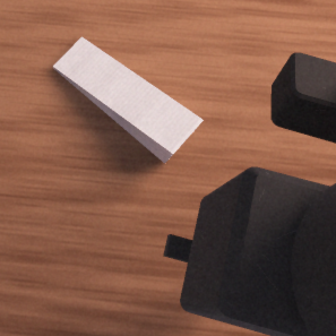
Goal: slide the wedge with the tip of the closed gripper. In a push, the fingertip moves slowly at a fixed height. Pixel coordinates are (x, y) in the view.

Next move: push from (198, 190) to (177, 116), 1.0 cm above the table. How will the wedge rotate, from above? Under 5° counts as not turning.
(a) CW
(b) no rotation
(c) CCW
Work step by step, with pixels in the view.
In the view, it goes mostly up.
The center of mass is at (138, 107).
The push's line passes right of the center of mass.
Pushing up, right of the center of mass, turns it counterclockwise.
Answer: c
